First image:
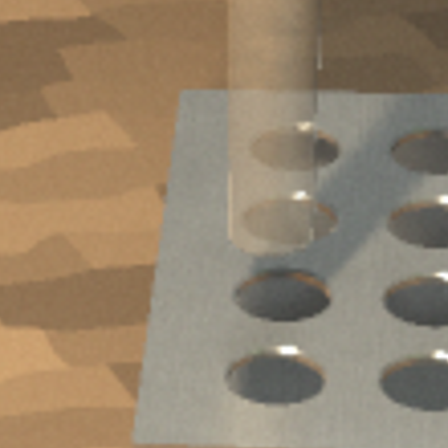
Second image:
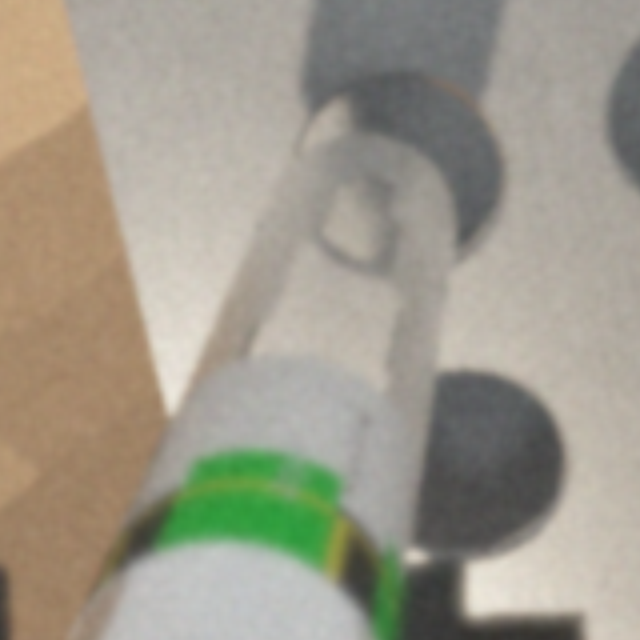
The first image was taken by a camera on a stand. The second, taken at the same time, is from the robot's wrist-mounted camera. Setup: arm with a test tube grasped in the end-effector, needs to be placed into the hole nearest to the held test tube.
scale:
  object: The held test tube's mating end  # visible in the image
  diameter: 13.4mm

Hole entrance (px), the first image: (283, 294)
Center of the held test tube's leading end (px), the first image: (271, 240)
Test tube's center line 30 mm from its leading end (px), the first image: (274, 64)
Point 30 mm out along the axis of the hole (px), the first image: (291, 128)
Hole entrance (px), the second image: (399, 178)
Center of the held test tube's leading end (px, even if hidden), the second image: (362, 222)
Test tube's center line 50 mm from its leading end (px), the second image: (288, 475)
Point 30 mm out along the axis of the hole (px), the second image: (387, 319)
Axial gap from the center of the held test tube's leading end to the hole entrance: 9.7 mm
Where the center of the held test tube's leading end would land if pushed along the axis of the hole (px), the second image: (367, 181)
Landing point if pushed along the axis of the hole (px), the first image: (268, 293)
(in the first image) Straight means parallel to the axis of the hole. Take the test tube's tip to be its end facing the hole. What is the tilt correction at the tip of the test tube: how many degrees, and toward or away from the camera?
4° away from the camera
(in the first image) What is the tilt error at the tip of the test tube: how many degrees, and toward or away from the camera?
4° toward the camera
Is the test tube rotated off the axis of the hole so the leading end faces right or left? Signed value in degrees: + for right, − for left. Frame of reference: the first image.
1
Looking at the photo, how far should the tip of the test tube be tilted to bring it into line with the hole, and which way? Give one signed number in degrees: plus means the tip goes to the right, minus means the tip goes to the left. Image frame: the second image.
-2°
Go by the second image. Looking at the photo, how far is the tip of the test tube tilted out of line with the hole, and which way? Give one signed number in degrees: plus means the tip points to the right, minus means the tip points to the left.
2°
